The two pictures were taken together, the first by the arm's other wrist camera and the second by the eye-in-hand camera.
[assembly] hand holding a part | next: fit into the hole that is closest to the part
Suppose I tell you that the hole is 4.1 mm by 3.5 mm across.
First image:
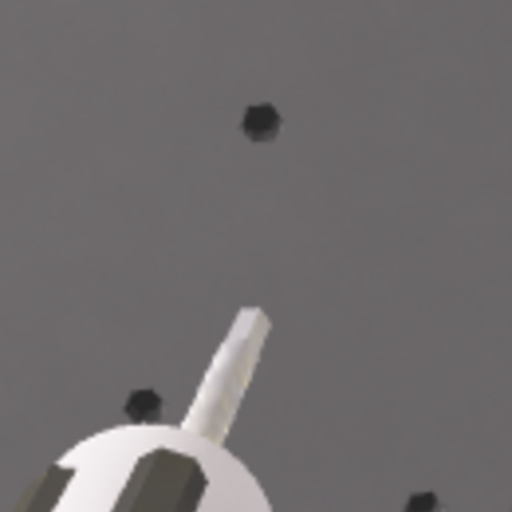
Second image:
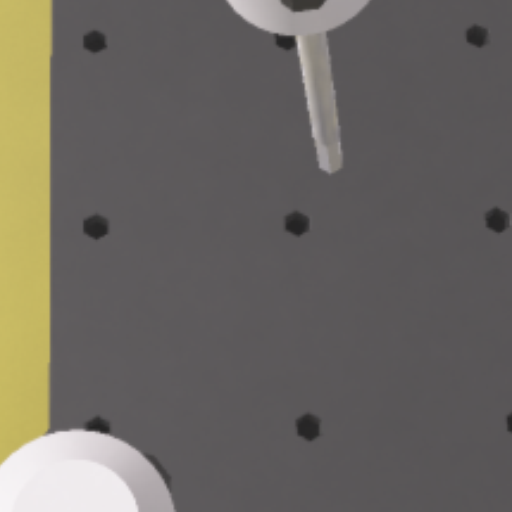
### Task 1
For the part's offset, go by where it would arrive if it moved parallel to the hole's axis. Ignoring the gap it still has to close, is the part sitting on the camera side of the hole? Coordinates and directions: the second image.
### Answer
Yes
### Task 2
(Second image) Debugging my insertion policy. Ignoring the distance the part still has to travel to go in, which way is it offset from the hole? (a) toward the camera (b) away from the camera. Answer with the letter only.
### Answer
a
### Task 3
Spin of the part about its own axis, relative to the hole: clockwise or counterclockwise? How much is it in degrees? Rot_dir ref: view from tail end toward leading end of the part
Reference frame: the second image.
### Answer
Can't tell exactly from this view: probably between 21° clockwise and 7° counterclockwise. I'd look again from closer, or from another side.
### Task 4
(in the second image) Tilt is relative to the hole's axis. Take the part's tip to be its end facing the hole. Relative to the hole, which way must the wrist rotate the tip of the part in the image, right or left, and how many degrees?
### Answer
Left, 9 degrees
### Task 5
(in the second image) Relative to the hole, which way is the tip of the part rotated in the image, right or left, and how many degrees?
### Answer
Right, 9 degrees
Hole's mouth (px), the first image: [262, 123]
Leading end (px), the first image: [252, 324]
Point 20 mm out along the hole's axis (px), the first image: [269, 181]
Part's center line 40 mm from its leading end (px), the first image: [185, 471]
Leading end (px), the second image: [330, 162]
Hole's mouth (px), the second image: [297, 223]
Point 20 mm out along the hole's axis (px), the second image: [310, 176]
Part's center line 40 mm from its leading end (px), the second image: [310, 28]
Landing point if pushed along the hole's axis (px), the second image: [301, 263]
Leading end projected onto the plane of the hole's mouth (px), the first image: [239, 185]
